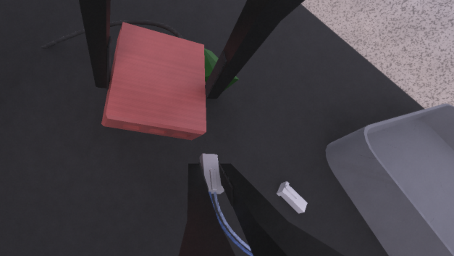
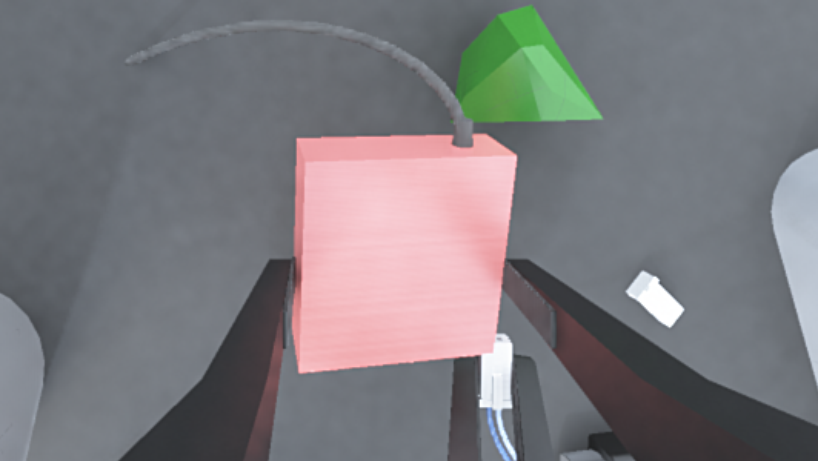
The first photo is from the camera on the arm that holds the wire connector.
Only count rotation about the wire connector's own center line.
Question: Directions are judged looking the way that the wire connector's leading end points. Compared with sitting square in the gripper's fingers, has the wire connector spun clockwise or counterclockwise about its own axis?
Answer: clockwise
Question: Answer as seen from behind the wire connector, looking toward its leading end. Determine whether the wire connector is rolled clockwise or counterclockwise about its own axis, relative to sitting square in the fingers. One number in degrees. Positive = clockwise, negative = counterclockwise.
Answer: 12
